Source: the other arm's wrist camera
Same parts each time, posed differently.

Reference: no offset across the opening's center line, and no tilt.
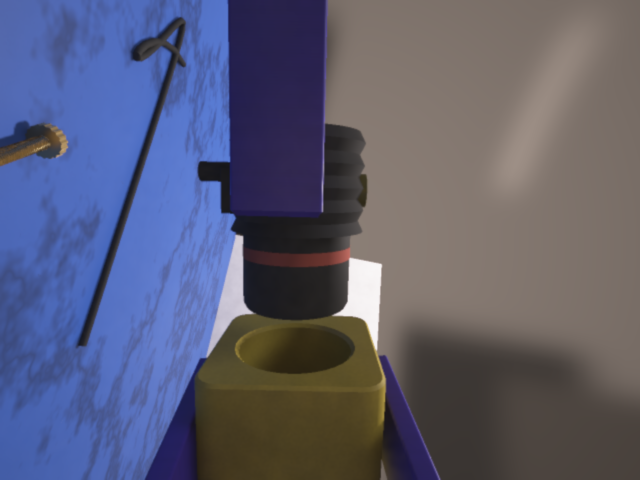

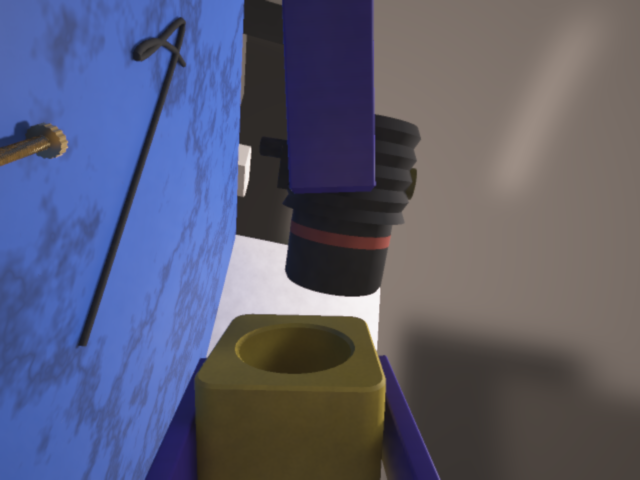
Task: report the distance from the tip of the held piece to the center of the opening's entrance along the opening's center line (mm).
15 mm

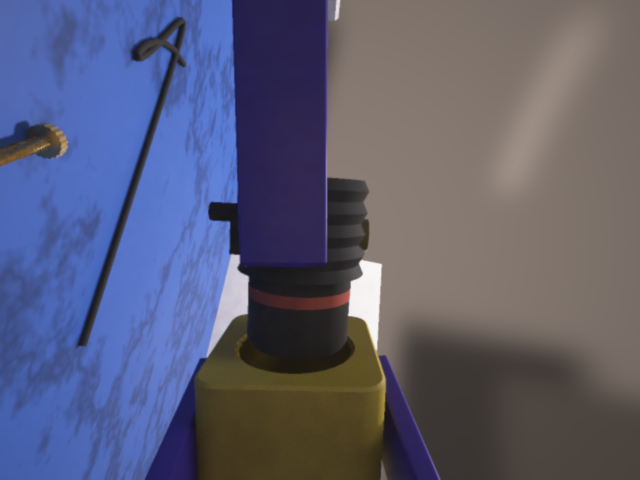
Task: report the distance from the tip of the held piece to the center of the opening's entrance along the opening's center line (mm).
1 mm

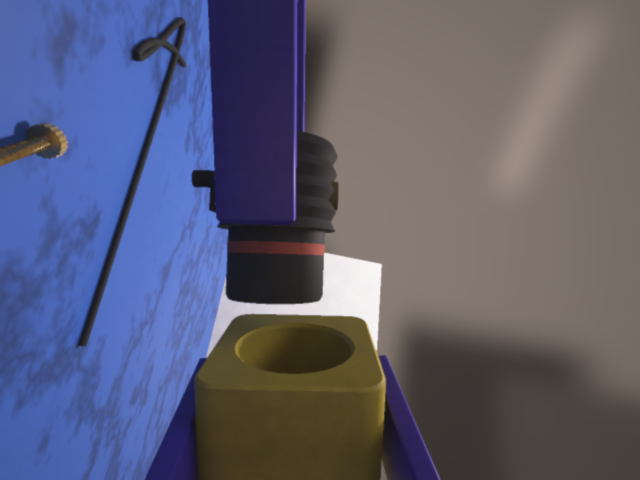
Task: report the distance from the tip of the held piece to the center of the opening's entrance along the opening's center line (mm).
10 mm

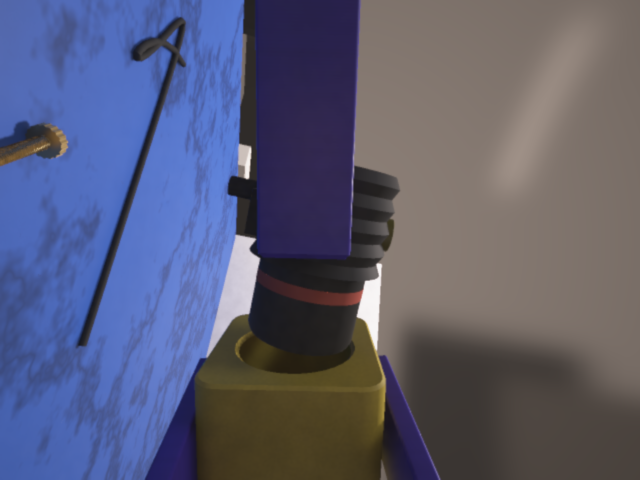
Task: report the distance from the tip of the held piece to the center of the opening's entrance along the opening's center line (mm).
4 mm

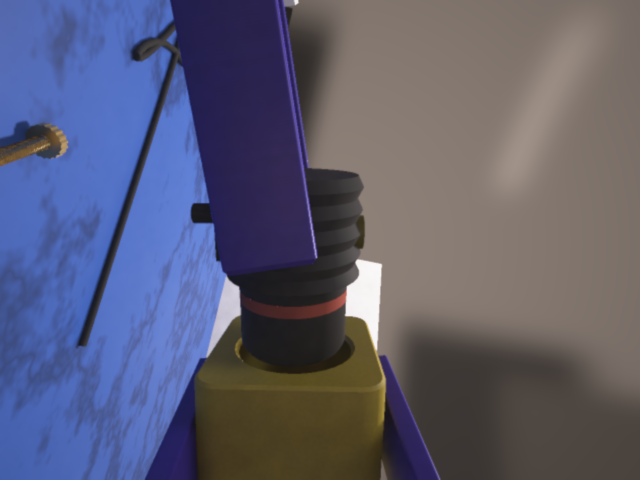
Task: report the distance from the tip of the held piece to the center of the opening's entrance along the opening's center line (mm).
2 mm

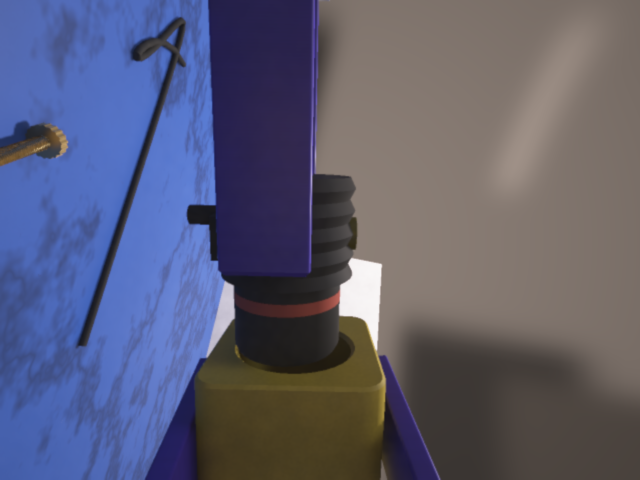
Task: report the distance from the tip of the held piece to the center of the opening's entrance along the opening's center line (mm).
1 mm

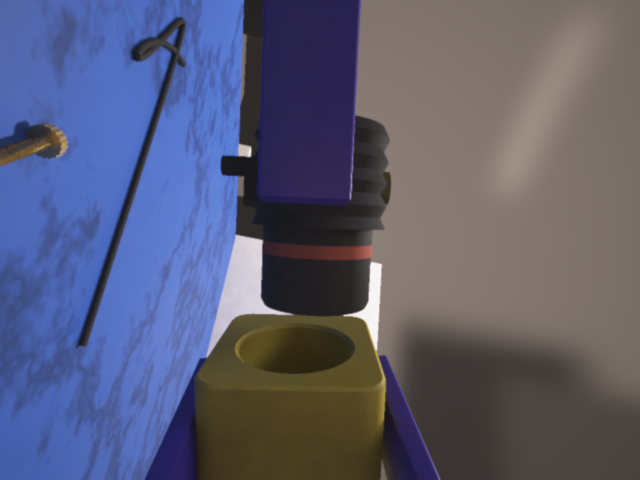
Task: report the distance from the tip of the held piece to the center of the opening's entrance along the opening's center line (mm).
12 mm
